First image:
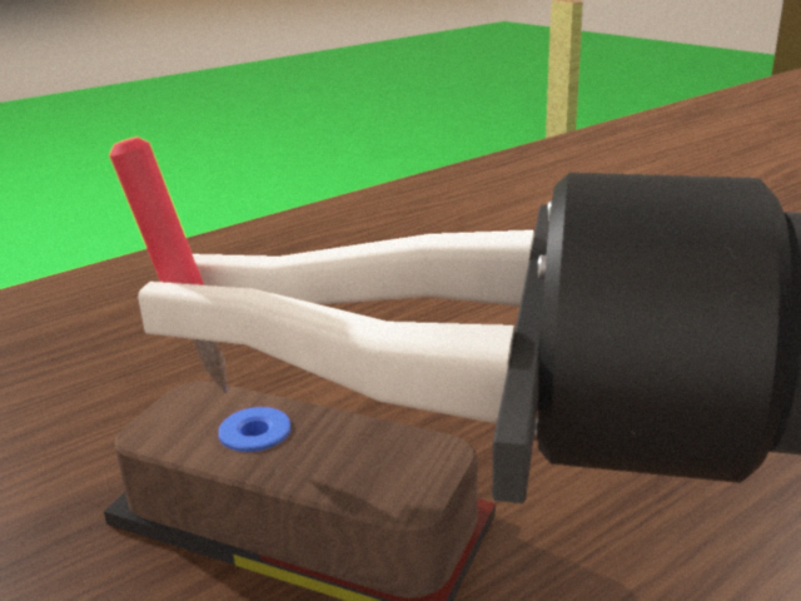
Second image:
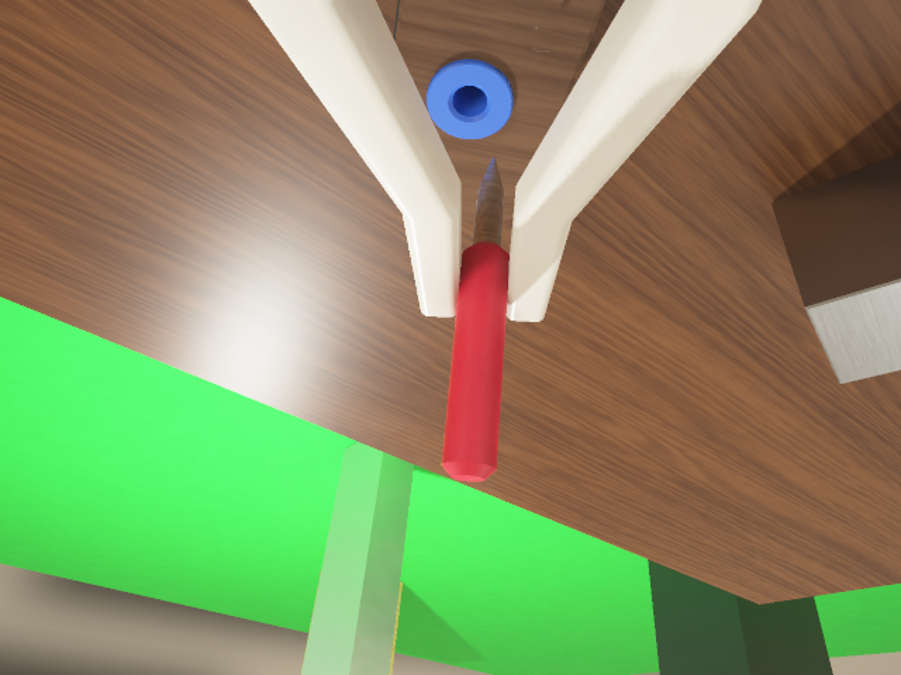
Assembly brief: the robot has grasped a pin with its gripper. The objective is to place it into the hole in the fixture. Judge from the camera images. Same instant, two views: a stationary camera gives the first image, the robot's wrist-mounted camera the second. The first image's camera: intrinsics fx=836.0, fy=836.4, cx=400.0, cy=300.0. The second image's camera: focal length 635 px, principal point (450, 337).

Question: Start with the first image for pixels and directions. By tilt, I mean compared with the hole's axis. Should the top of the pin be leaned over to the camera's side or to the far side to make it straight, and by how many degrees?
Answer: To the camera's side, 7 degrees.
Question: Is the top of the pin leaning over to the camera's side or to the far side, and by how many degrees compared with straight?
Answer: To the far side, 7 degrees.
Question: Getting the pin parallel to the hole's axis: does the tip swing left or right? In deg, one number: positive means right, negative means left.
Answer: -12
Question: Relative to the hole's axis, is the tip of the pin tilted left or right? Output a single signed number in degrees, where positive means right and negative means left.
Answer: 12
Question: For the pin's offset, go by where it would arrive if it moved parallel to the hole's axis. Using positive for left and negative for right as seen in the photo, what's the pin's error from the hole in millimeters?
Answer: +6 mm
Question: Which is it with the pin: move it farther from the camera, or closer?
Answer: Move it farther from the camera, 4 mm.
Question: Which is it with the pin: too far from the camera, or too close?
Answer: Too close to the camera, 4 mm.
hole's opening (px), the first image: (254, 426)
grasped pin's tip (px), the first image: (225, 392)
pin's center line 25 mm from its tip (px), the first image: (193, 310)
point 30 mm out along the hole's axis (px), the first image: (241, 333)
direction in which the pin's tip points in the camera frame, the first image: [0.26, 0.89, 0.36]
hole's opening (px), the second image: (469, 103)
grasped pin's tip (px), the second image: (493, 159)
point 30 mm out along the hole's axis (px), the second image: (460, 190)
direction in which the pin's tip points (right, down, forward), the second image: [0.09, -0.92, 0.38]
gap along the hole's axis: 15 mm
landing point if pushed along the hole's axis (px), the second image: (495, 119)
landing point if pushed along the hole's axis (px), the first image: (232, 437)
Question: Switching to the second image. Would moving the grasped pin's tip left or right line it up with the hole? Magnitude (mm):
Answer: 6 mm left
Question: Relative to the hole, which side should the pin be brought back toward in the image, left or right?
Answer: Left
